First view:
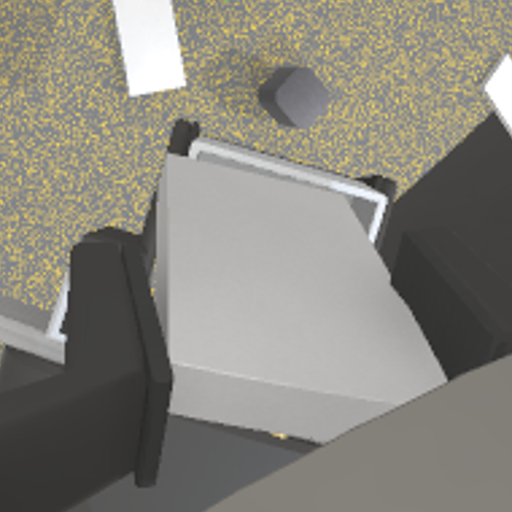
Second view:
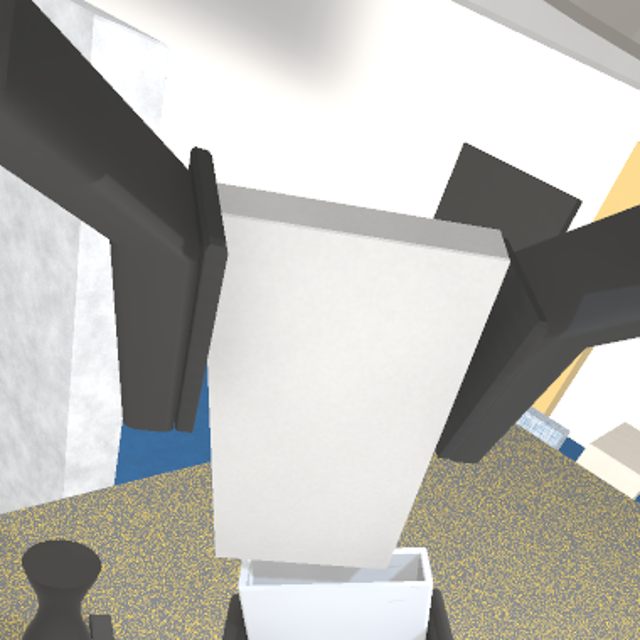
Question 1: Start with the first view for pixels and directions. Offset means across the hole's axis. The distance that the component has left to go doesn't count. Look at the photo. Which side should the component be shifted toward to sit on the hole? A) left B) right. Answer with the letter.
B

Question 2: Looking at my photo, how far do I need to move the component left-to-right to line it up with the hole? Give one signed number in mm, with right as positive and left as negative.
+6 mm

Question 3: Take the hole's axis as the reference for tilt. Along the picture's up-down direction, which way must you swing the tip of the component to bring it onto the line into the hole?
Downward

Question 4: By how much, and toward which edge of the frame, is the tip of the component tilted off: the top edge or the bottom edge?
16° toward the top edge

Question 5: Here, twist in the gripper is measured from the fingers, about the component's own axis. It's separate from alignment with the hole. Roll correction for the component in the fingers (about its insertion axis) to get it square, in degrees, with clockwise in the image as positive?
-11°

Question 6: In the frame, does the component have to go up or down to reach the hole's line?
It has to go down in the frame.

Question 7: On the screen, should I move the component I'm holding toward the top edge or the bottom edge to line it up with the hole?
bottom

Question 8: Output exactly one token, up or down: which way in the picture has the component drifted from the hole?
up

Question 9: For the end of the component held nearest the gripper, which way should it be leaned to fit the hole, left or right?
left
